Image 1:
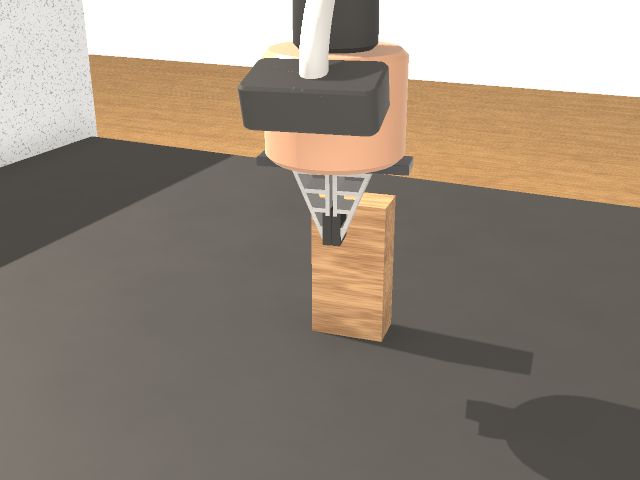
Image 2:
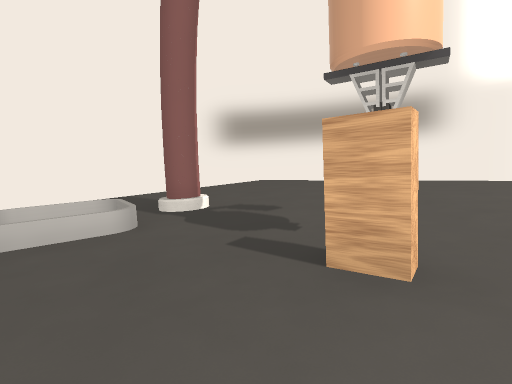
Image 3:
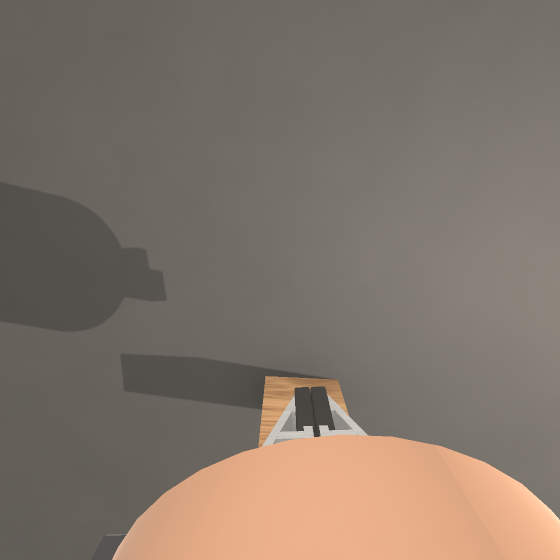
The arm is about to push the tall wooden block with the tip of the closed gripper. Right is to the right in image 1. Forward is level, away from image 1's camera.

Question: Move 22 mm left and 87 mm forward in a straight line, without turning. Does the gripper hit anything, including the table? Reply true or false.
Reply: true
